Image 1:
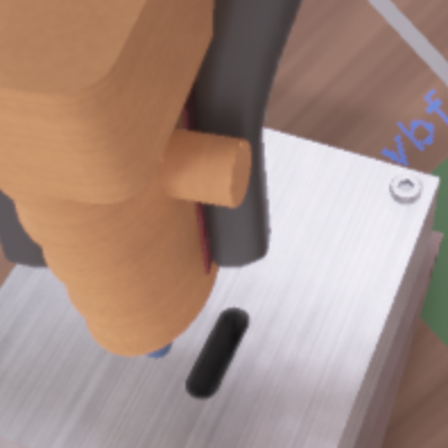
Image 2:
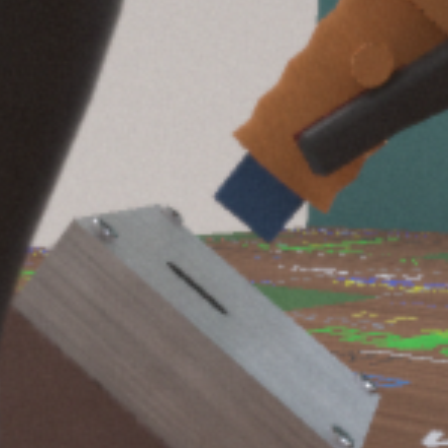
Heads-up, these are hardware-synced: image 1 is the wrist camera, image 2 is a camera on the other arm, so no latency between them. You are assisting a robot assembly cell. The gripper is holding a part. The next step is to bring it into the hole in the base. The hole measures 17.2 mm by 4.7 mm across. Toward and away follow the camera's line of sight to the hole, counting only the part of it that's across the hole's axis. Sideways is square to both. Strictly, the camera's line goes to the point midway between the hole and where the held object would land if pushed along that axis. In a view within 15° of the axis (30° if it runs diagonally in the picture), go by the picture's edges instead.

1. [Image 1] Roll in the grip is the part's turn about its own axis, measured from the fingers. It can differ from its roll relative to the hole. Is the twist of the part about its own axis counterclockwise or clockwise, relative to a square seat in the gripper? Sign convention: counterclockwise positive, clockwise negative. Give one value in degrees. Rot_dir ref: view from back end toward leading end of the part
-11
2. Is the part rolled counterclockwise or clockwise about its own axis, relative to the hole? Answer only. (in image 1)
Counterclockwise
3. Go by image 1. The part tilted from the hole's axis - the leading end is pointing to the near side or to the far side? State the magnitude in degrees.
0 deg
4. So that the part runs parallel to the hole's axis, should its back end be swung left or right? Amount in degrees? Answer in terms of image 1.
0 deg
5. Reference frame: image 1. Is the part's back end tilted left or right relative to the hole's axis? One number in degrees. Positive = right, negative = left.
0
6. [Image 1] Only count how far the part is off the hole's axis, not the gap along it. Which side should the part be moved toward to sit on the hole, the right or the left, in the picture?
right
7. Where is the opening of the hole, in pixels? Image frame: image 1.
(218, 351)
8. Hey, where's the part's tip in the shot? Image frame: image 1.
(170, 312)
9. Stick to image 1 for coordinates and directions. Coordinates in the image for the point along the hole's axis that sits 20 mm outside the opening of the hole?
(200, 299)
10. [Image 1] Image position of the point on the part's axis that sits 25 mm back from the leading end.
(134, 226)
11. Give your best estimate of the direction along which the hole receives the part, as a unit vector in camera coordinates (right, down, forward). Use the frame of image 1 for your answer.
[0.00, 0.54, 0.84]
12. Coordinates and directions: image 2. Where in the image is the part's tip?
(241, 220)
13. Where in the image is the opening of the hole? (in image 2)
(197, 288)
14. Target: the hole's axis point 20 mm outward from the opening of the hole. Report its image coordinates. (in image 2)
(254, 217)
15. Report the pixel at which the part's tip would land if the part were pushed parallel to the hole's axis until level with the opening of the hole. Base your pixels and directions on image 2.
(193, 278)
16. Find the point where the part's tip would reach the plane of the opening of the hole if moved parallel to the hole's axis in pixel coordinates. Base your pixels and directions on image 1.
(188, 355)
